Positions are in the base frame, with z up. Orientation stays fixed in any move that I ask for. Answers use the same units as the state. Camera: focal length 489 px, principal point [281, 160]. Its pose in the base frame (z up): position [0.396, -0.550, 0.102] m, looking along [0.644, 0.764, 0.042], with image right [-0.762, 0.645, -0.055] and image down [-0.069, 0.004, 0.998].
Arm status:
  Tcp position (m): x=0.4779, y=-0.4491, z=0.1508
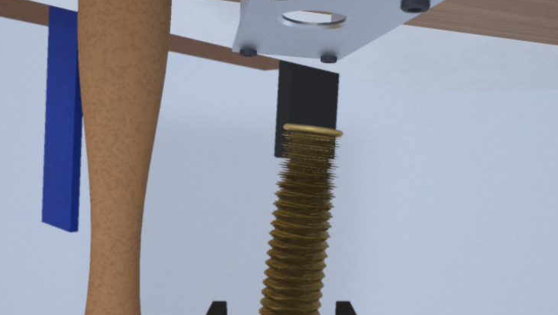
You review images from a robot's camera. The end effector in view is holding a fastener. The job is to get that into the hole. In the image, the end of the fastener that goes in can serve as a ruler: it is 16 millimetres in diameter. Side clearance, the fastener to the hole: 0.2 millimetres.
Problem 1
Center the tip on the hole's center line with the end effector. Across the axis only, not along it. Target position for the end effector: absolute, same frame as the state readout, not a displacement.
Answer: x=0.4787, y=-0.4503, z=0.1508
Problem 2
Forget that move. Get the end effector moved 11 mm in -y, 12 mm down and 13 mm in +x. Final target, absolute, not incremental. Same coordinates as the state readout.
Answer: x=0.4909, y=-0.4601, z=0.1388
